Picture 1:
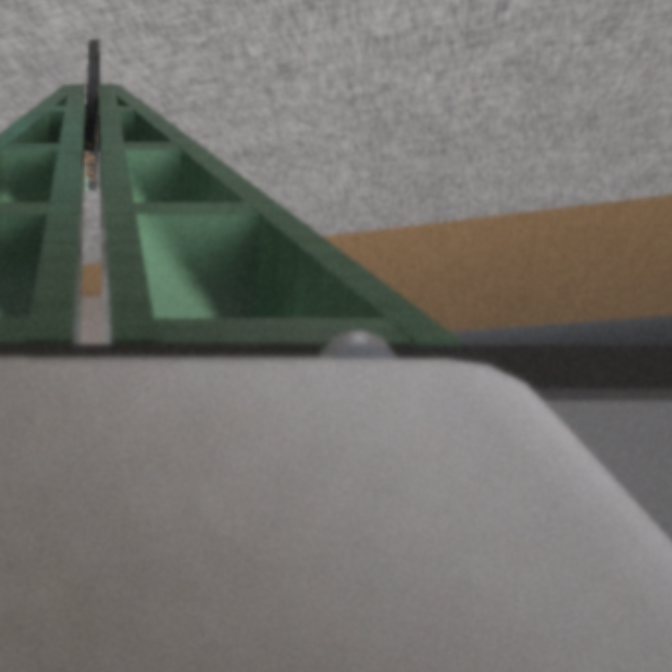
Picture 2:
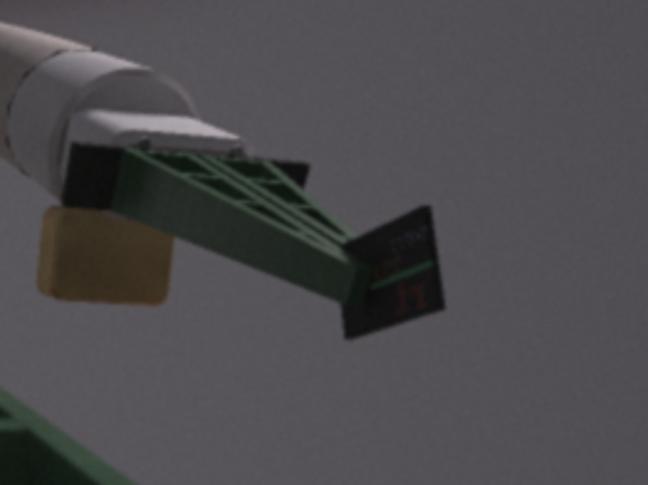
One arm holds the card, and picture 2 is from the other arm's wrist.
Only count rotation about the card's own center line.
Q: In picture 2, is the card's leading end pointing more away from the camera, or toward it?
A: toward
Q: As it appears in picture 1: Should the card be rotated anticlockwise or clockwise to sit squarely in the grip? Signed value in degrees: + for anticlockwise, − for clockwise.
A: 3
